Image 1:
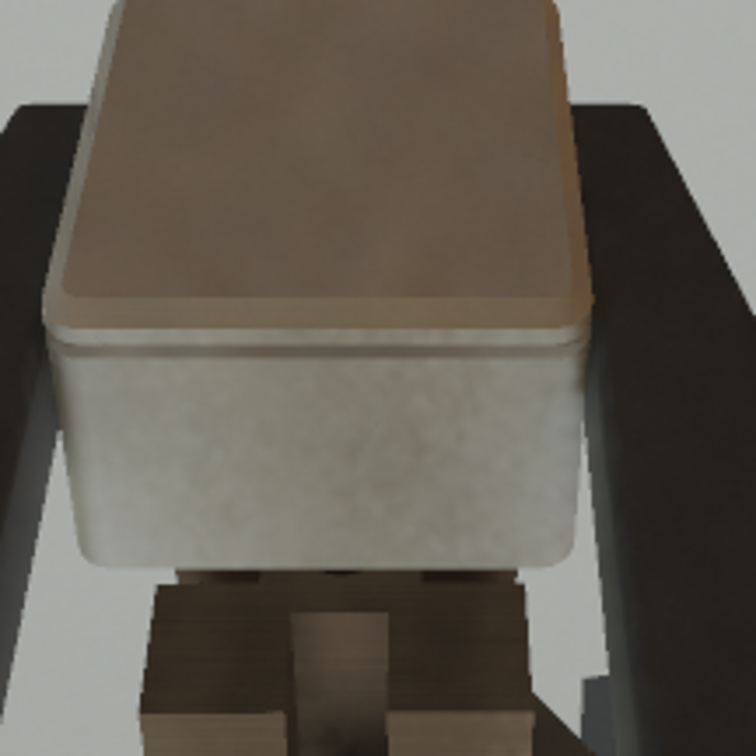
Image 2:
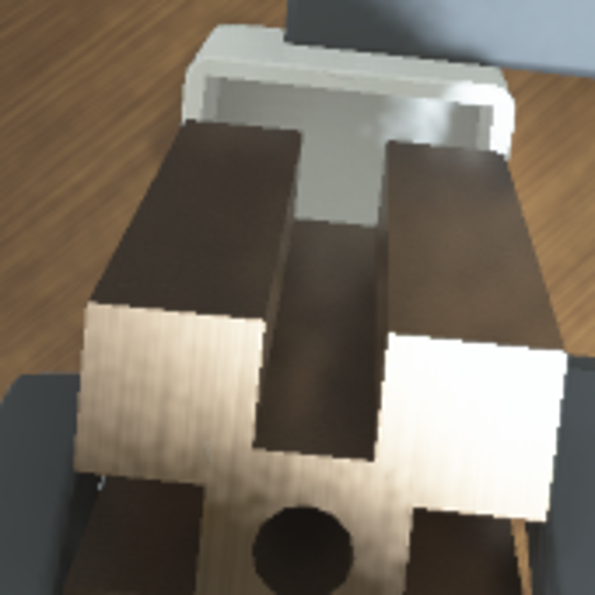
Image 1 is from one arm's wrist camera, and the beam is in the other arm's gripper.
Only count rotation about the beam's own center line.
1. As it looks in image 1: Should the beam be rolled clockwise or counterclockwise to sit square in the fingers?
Clockwise
